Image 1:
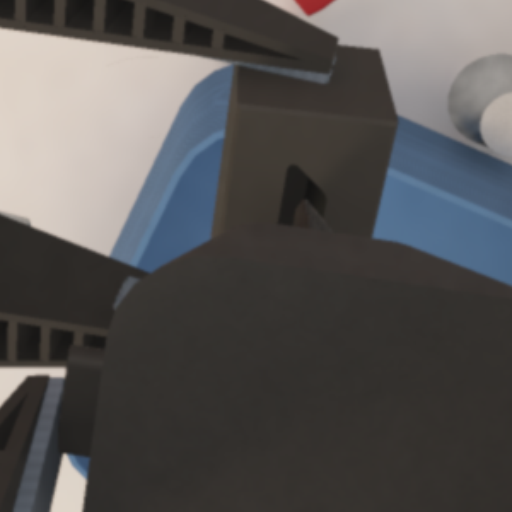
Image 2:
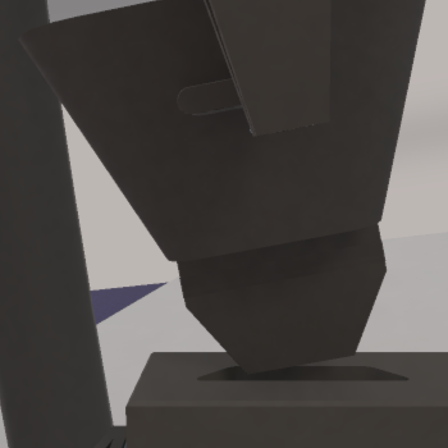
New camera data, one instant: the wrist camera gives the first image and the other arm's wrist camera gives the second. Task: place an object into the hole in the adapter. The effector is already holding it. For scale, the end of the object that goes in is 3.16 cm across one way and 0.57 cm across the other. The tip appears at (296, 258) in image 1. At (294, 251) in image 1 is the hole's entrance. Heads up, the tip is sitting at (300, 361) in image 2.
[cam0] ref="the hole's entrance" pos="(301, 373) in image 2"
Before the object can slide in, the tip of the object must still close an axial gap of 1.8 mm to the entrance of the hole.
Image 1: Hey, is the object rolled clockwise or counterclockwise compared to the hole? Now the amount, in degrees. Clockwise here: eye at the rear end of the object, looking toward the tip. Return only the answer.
clockwise, 2 degrees

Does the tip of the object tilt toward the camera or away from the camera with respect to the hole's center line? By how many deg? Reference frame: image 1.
away, 11 degrees

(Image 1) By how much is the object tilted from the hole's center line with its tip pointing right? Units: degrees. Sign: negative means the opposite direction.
-2

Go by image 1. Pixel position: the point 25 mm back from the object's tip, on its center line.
(310, 350)

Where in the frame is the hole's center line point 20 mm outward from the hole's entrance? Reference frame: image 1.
(301, 343)

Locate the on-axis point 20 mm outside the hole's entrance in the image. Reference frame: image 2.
(302, 247)

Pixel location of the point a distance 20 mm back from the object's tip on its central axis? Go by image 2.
(276, 238)

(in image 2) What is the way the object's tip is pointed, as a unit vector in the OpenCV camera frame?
[0.19, 0.98, 0.05]

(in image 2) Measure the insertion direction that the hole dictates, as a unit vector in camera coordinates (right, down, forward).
[0.00, 1.00, 0.05]

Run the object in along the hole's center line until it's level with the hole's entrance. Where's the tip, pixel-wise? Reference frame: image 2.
(300, 372)

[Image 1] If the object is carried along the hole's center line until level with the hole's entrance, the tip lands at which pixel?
(296, 250)

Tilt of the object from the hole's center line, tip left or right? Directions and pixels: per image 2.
right
